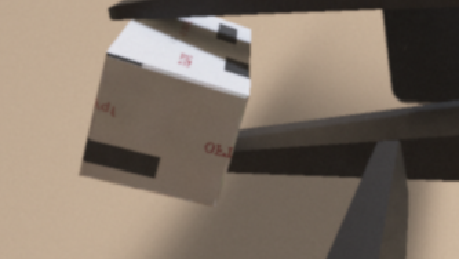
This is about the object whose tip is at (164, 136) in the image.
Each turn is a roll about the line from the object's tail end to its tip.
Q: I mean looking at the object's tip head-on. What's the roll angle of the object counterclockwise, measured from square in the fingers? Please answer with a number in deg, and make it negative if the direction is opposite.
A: -24
